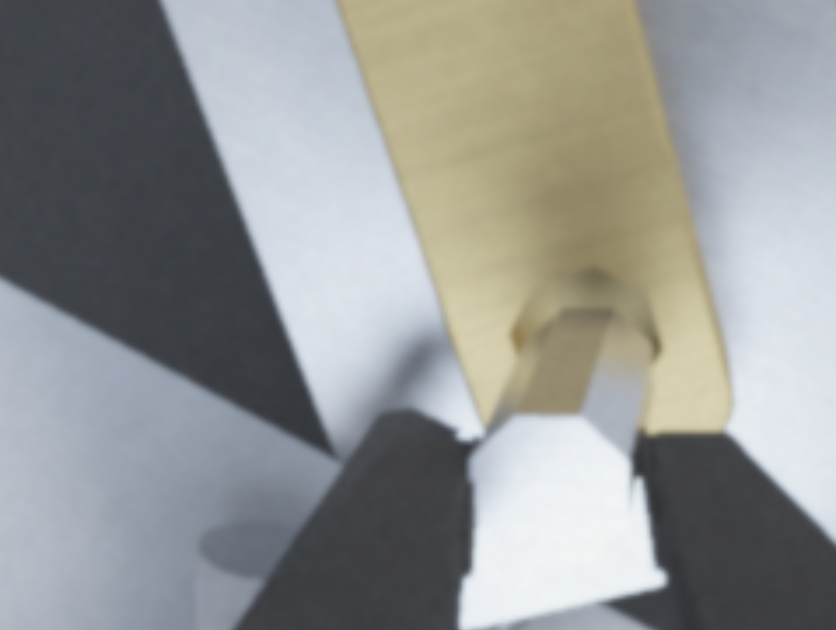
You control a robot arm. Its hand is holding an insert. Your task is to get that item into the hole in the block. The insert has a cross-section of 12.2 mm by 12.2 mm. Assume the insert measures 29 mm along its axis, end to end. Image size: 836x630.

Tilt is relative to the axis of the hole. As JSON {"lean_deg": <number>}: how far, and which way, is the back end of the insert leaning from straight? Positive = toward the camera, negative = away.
{"lean_deg": 2}
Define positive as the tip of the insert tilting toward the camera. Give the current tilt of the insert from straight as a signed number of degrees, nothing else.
-2
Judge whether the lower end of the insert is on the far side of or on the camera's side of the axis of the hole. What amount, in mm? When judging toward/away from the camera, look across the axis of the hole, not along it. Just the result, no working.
Far side, 1 mm
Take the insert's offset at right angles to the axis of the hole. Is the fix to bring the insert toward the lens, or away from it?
Toward the lens, 1 mm.
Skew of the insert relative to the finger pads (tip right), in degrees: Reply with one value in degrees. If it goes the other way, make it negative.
+7
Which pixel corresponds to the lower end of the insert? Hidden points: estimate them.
x=588, y=371
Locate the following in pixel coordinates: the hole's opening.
x=585, y=341
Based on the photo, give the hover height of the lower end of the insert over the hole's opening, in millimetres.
5 mm
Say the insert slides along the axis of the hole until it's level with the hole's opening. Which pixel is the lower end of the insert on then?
x=589, y=354
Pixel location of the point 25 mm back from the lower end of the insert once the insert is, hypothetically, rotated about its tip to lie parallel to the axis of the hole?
x=578, y=480
